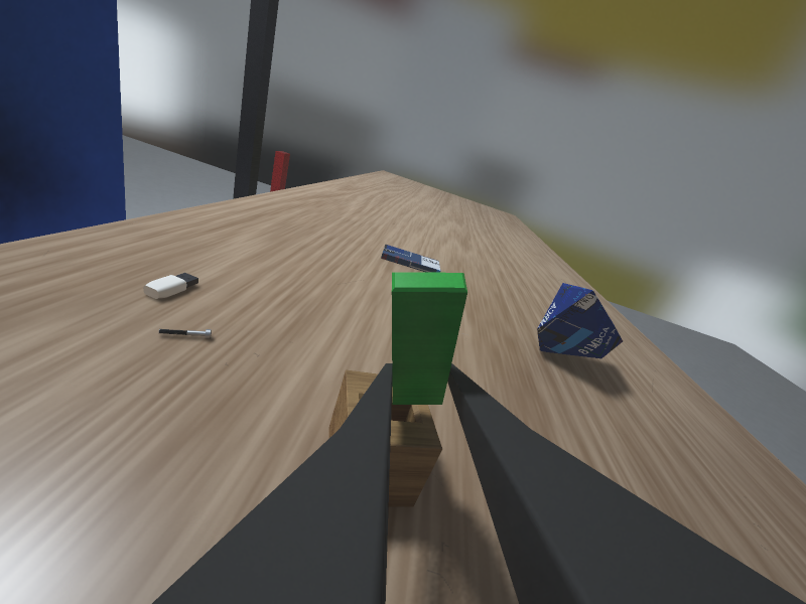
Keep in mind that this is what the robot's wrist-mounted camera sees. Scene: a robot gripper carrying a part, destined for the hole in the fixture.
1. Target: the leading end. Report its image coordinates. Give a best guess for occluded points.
[417, 396]
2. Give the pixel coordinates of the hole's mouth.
[390, 407]
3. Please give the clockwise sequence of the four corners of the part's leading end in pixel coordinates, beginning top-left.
[394, 390], [438, 390], [439, 403], [394, 403]
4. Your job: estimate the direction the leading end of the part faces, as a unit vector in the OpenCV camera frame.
[-0.02, 0.68, 0.73]
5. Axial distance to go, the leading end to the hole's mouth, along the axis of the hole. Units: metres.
0.0083 m
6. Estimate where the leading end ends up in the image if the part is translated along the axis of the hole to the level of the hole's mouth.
[411, 411]
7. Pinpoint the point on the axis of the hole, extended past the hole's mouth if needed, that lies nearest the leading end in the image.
[395, 393]
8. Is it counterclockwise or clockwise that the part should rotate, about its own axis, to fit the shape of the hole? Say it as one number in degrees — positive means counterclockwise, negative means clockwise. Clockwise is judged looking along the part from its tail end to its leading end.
7
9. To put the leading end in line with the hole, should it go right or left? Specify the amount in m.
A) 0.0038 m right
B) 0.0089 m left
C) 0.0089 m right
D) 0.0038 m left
B
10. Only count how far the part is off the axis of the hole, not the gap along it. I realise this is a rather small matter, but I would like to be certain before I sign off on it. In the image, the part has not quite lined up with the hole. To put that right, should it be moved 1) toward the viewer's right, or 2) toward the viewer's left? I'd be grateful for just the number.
2
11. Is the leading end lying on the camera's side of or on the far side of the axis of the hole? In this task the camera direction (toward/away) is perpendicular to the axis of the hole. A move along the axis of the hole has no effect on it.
Far side
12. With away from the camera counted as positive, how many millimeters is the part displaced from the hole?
3.5 mm
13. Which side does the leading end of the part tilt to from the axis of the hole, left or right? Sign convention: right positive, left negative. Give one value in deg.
9
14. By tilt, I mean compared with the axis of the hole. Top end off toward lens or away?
toward
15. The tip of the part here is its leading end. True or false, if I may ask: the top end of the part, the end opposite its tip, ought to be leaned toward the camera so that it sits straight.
False
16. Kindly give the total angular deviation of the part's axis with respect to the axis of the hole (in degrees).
26
